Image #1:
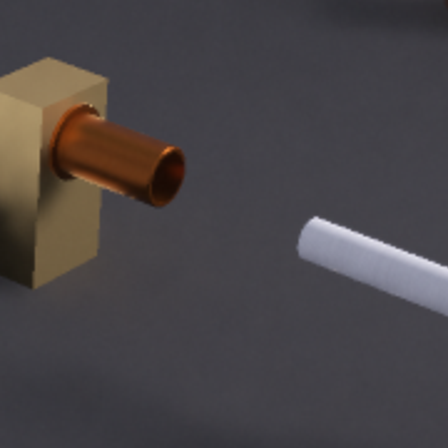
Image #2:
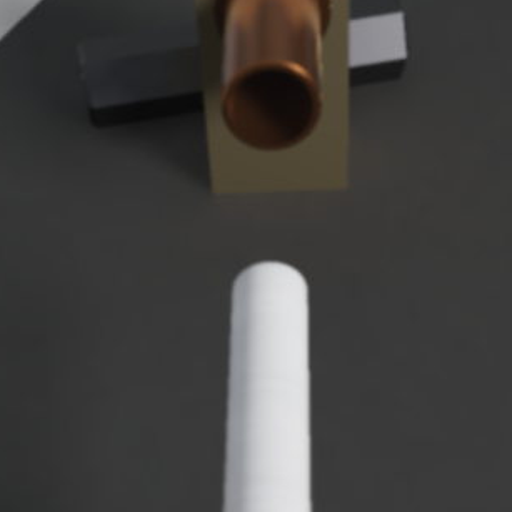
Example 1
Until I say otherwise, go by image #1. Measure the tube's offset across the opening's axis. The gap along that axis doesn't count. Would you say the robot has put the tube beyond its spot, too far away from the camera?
Yes

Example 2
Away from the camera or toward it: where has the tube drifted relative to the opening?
Away from it

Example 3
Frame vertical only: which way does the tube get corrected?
Toward the top

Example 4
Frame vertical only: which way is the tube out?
Toward the bottom

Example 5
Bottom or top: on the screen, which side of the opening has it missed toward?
bottom
